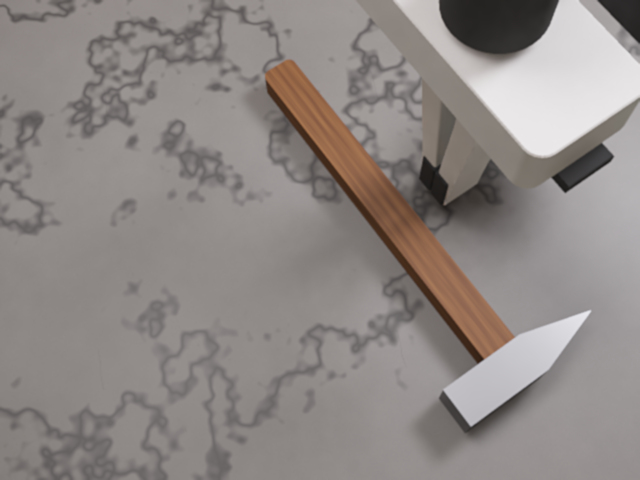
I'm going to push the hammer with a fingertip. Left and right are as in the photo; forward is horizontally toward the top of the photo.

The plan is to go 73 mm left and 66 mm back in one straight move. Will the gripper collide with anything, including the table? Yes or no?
Yes
